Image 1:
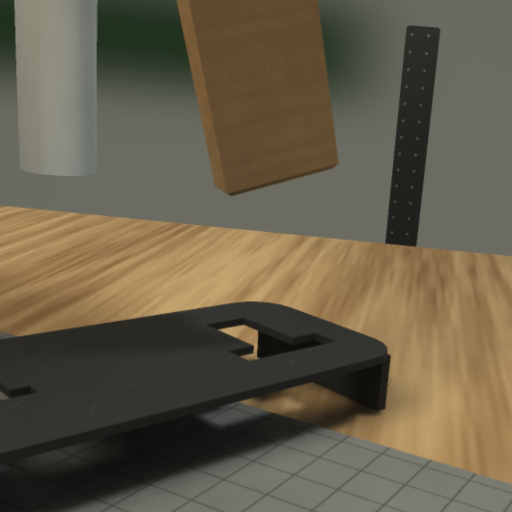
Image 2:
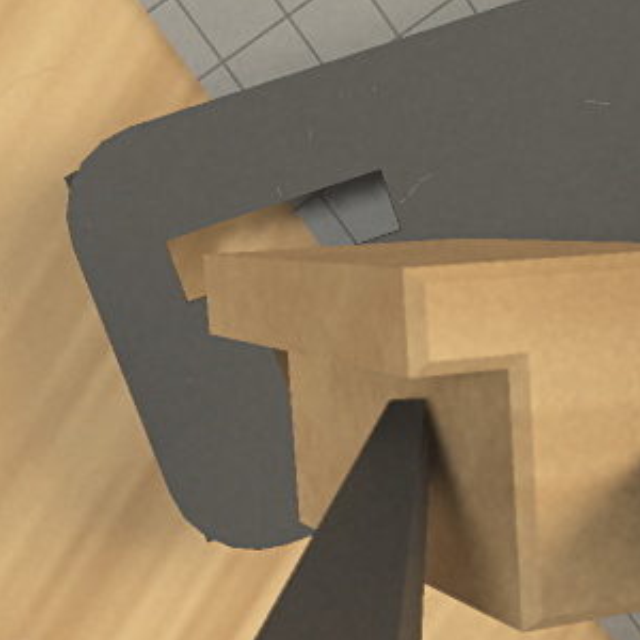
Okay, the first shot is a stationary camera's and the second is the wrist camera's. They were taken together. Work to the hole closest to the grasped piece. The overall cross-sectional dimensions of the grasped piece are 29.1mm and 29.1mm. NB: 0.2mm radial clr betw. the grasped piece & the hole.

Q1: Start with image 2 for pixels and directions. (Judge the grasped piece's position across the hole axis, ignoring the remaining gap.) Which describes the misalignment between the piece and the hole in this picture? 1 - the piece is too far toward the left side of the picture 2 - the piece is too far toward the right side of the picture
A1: 2

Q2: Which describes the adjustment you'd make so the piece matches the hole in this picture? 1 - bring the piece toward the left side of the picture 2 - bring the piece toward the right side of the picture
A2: 1

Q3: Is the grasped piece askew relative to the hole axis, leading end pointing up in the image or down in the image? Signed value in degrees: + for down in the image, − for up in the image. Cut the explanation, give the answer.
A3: +4

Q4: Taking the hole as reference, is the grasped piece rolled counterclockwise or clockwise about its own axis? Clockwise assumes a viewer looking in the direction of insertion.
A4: Clockwise

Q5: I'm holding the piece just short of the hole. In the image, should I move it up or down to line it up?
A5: up

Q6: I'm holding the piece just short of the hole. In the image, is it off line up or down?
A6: down

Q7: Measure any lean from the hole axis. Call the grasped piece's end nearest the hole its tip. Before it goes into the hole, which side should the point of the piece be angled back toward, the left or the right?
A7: It should be angled back toward the right.

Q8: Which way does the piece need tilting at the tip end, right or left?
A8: Right
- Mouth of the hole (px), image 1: [258, 335]
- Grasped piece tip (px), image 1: [261, 171]
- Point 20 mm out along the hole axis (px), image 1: [262, 261]
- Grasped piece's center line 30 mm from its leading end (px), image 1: [239, 45]
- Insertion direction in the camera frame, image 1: [-0.08, 0.95, 0.31]
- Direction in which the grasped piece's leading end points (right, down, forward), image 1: [0.13, 0.87, 0.47]
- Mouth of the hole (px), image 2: [311, 310]
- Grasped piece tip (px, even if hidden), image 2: [343, 380]
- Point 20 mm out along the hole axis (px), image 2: [322, 331]
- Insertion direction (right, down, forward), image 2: [-0.22, -0.19, 0.96]
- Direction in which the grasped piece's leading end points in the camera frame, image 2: [-0.46, -0.11, 0.88]
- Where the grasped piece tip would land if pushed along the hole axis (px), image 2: [317, 327]
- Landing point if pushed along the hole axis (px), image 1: [253, 332]
